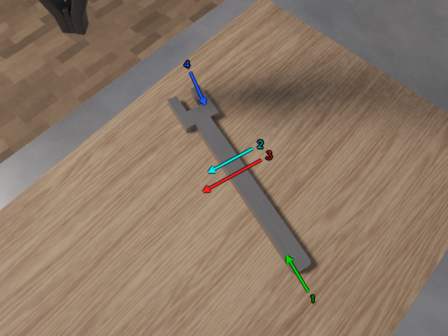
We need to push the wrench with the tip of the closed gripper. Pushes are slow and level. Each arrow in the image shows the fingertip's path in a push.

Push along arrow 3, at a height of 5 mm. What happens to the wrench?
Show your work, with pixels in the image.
The push goes from [260, 160] to [204, 191].
In the image, it goes mostly left.
The center of mass is at [231, 164].
The push's line passes below the center of mass.
Pushing left, below the center of mass, turns it clockwise.
Answer: It slides, and turns clockwise by about 30° (seen from above).
